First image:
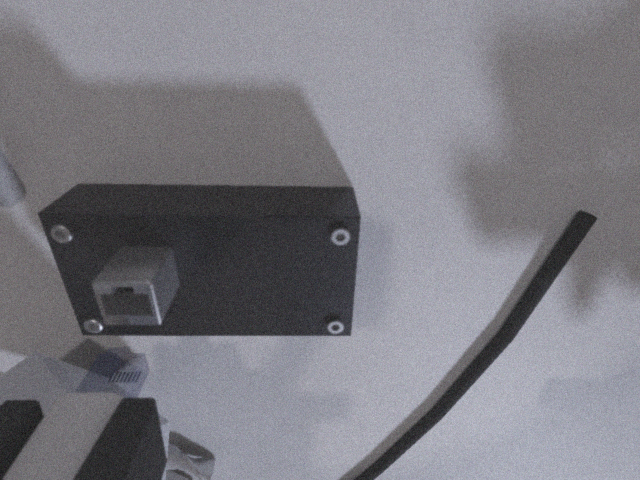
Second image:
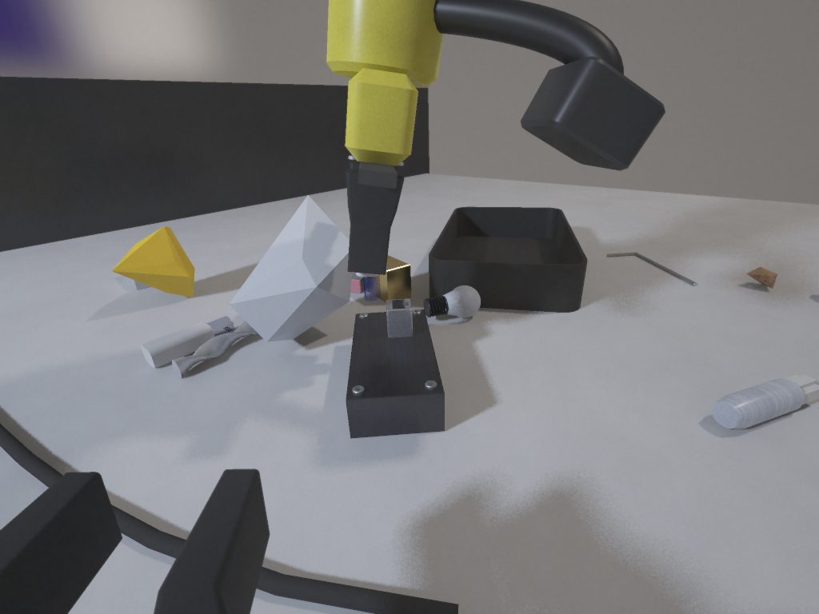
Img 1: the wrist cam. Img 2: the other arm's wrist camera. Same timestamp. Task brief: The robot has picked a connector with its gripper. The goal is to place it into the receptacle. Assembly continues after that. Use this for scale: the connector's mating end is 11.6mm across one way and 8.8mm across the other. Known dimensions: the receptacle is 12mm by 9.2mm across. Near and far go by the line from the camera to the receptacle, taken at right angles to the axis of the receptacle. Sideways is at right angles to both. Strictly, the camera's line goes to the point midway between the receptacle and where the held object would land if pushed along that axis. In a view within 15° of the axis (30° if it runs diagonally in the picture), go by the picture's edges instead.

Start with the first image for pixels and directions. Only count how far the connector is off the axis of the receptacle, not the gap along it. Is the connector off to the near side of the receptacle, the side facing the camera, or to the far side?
far
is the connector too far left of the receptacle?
no
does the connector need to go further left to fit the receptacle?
yes
